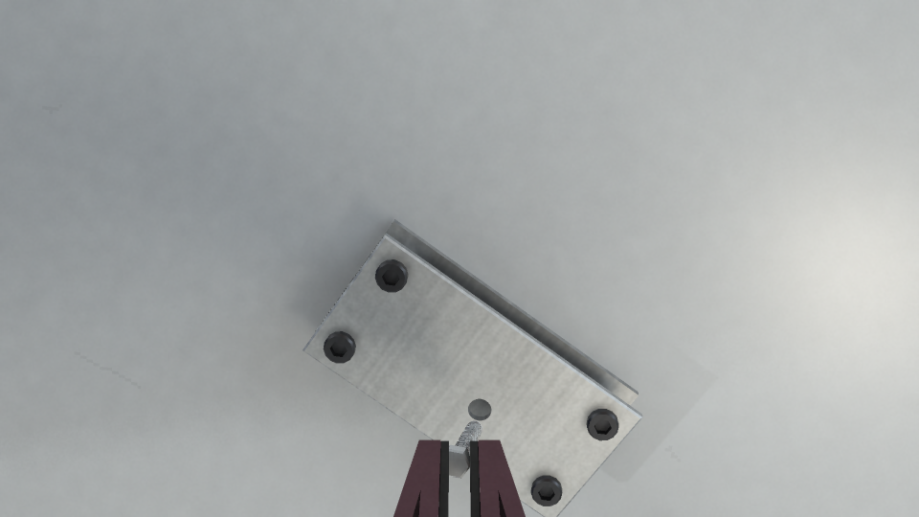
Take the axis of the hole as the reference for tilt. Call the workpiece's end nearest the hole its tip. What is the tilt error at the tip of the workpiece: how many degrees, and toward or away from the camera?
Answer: 5° away from the camera

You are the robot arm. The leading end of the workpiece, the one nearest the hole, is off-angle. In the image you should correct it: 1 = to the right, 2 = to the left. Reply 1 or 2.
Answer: 2

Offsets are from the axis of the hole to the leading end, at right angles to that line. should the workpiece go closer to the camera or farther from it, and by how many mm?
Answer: farther from the camera, 3.3 mm

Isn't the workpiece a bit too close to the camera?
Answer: Yes

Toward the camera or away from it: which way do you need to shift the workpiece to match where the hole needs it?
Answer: Away
